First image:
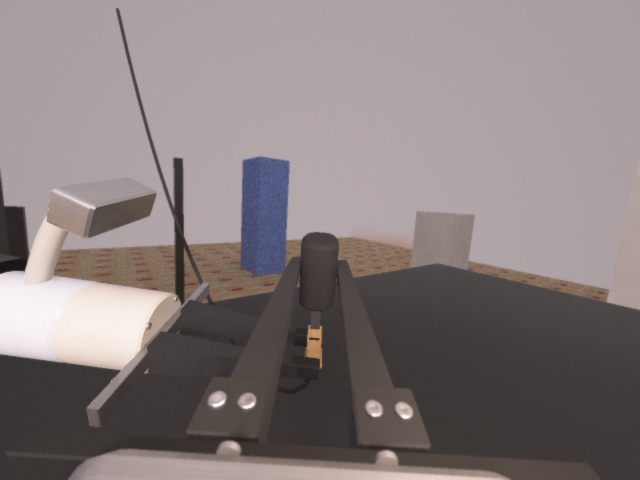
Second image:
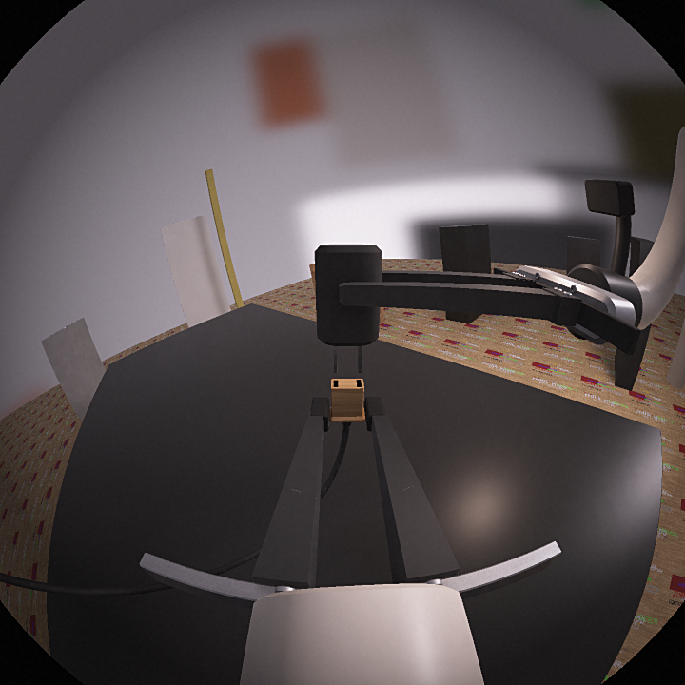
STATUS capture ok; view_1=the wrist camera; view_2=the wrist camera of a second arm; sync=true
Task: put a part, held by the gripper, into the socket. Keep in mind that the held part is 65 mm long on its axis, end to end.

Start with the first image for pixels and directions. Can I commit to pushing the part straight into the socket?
Yes. It's lined up and straight, so guide it straight in.
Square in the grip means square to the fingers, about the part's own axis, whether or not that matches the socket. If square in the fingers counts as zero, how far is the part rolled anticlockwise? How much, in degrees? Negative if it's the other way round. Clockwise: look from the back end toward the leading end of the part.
0
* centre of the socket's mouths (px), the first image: x=314, y=333
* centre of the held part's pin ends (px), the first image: x=315, y=323
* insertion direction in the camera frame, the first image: [-0.06, 0.95, 0.32]
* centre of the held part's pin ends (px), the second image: x=347, y=370
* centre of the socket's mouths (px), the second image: x=347, y=383
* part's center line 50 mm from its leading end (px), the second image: x=348, y=276
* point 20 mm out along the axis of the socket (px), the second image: x=347, y=350
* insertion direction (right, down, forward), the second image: [0.00, 0.91, 0.41]
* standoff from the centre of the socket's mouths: 8.3 mm
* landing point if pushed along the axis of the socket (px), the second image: x=347, y=383
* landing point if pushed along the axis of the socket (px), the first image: x=314, y=333
